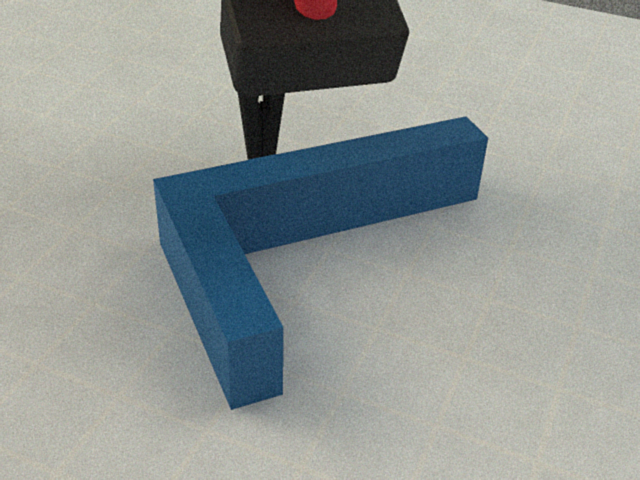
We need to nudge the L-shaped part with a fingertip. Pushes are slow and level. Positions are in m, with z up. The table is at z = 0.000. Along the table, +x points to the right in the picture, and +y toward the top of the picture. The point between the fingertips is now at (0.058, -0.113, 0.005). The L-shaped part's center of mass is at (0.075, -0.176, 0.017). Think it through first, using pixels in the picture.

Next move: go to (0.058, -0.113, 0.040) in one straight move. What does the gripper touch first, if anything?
Path of the gripper's tip: (261, 162) to (260, 99)
Height above the table: 0.005 m to 0.040 m
Nothing is in the way.
Answer: Nothing
